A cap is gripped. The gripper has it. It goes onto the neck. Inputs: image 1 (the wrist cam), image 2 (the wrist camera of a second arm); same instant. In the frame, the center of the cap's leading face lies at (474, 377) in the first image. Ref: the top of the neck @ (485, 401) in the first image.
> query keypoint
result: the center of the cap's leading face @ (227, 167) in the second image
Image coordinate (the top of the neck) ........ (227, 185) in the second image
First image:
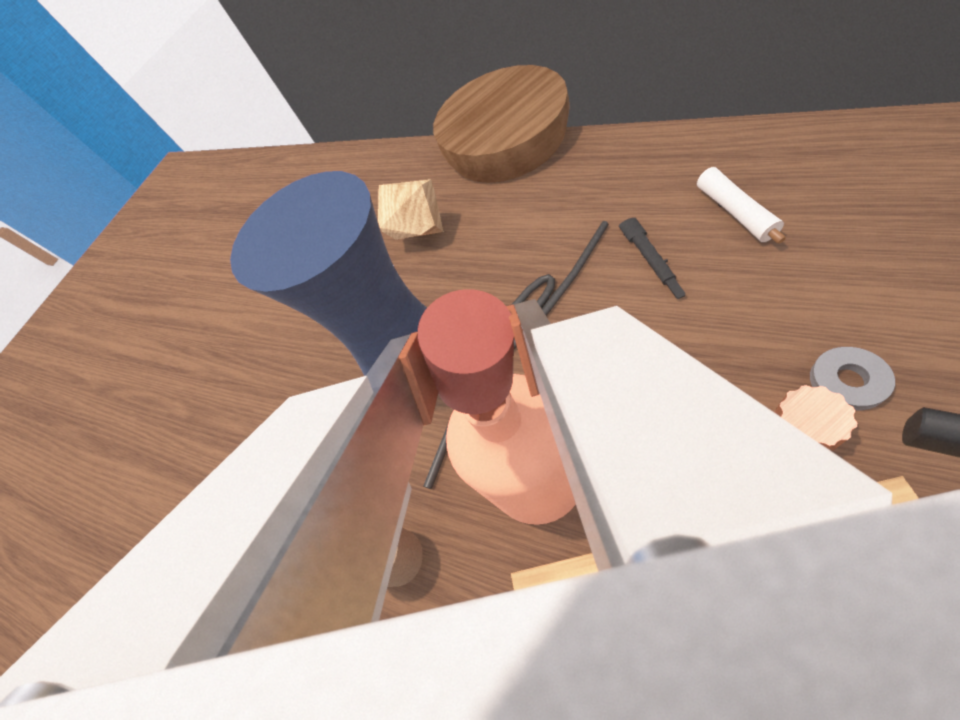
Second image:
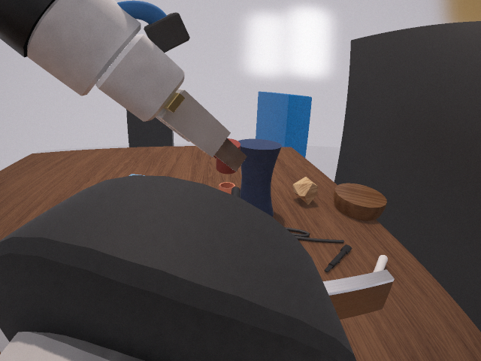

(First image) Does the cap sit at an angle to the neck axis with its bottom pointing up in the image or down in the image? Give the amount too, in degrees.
3° up

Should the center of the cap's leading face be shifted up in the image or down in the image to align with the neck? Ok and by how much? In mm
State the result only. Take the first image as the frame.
1.6 mm up

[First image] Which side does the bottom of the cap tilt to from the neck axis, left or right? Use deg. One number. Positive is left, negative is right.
13

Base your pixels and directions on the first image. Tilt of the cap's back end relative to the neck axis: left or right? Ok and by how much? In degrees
13° right
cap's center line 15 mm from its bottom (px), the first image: (470, 356)
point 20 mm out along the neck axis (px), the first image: (468, 376)
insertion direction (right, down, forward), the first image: [0.29, 0.47, 0.83]
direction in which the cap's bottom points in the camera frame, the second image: [-0.09, 0.81, 0.59]
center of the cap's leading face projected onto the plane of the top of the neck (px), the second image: (226, 186)
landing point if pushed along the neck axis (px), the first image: (492, 404)

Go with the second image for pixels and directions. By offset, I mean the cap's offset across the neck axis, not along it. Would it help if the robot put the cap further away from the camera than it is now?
Yes

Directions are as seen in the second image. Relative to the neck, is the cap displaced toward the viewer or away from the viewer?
Toward the viewer
